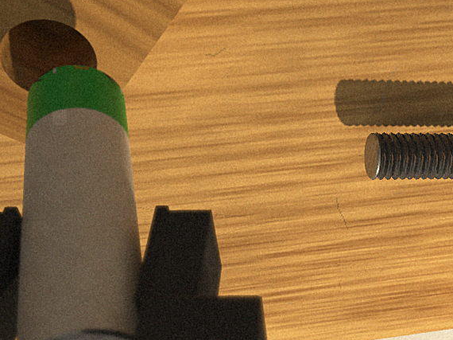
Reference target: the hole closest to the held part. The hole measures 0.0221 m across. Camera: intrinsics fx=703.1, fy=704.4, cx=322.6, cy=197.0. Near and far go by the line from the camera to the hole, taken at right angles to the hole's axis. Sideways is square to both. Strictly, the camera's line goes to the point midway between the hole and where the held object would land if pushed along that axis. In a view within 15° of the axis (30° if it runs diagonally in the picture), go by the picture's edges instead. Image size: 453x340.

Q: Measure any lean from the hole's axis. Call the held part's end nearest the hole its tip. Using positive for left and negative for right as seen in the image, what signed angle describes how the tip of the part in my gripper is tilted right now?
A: 5°
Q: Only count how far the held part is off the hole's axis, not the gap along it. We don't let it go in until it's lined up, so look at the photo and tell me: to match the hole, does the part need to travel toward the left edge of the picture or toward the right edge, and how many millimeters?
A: Toward the left edge, 7.4 mm
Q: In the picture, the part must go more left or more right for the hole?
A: More left
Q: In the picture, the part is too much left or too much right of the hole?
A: Too much right
